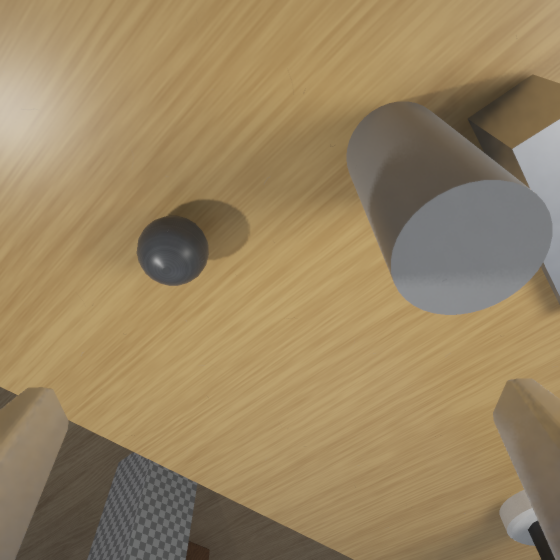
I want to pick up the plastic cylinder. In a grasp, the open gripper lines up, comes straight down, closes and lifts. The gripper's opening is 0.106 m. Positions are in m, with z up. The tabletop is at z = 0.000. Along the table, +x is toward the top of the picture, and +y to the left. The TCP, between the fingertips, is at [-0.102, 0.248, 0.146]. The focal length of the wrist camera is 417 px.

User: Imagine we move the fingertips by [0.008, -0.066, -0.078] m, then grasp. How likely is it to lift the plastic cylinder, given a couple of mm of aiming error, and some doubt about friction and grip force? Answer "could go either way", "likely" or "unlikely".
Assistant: likely
